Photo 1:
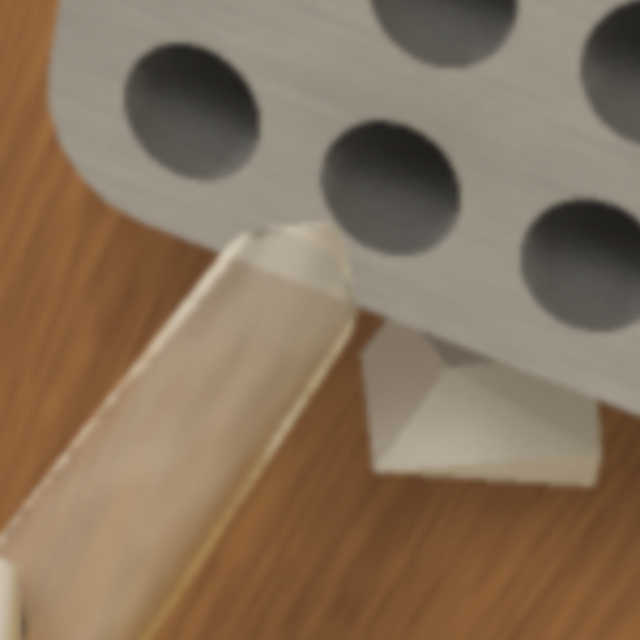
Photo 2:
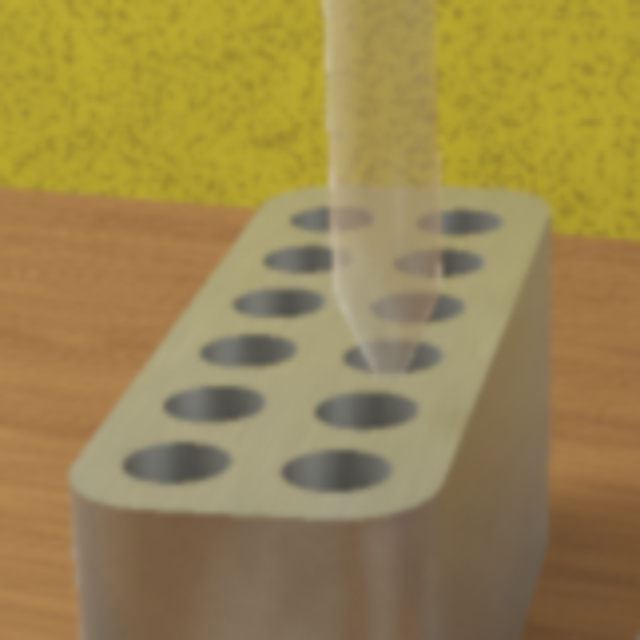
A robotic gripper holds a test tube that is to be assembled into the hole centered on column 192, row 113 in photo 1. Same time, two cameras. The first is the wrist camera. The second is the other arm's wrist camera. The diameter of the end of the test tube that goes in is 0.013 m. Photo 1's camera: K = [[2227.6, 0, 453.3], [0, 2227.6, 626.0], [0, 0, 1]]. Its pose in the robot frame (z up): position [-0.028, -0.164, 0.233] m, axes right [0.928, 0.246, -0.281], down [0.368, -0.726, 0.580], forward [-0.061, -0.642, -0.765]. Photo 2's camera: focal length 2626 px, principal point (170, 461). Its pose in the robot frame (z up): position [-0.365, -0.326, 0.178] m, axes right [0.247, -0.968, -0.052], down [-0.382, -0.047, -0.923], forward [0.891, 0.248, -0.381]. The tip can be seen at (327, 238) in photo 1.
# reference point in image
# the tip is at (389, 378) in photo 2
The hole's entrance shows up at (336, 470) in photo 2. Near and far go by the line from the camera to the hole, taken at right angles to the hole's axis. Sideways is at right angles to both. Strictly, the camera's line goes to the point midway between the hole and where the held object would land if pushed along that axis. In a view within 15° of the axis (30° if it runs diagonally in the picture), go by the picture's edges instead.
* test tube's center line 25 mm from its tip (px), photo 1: (230, 373)
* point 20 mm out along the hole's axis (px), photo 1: (105, 207)
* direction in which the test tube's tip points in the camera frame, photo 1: [0.28, -0.58, 0.77]
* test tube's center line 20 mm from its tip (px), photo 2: (385, 223)
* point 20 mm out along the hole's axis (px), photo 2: (332, 313)
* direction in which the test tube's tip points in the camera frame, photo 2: [0.06, 0.92, 0.38]
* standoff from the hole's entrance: 5.8 mm
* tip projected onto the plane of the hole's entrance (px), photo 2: (390, 421)
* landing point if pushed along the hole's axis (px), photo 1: (347, 210)
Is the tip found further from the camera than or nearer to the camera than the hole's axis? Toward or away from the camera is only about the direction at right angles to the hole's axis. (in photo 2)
further
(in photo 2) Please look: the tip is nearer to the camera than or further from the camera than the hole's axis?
further
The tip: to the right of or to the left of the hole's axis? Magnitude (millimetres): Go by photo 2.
right, 6.7 mm
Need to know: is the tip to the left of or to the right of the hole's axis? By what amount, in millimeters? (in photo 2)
right, 6.7 mm
